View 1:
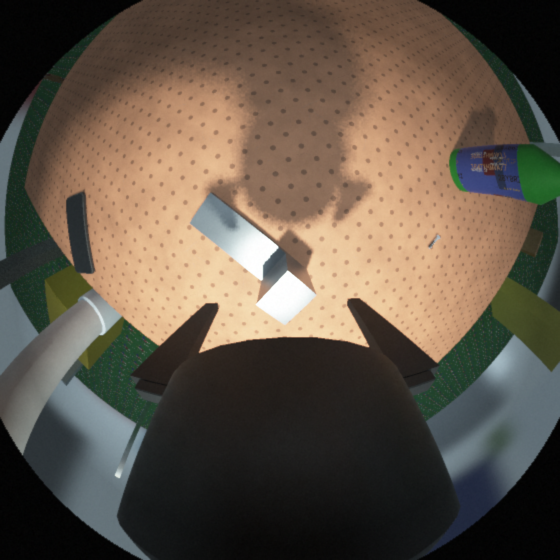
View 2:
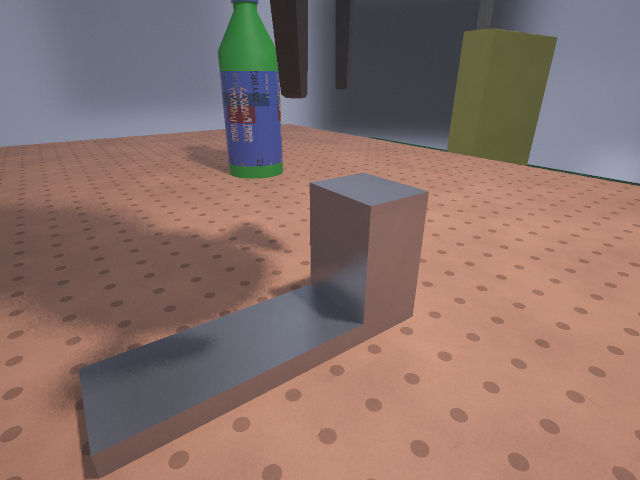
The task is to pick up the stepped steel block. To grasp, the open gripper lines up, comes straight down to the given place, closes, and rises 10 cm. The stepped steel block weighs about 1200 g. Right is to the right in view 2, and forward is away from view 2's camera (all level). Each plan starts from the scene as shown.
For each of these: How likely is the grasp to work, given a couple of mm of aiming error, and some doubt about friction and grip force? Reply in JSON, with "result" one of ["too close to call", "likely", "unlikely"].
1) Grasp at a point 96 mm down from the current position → {"result": "unlikely"}
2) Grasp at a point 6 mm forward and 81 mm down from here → {"result": "unlikely"}
